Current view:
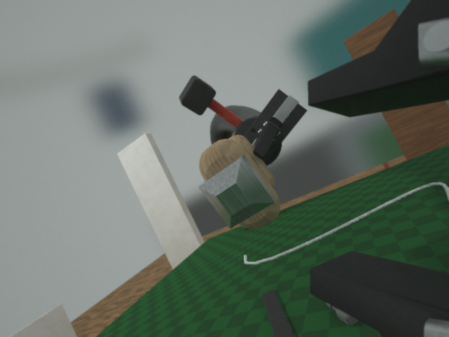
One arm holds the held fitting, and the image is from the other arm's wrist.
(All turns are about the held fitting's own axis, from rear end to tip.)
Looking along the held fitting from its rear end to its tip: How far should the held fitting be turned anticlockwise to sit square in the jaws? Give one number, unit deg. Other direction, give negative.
-18
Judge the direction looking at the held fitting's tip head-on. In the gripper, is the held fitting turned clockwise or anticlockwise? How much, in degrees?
18 degrees clockwise
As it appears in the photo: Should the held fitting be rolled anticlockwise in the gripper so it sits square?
yes
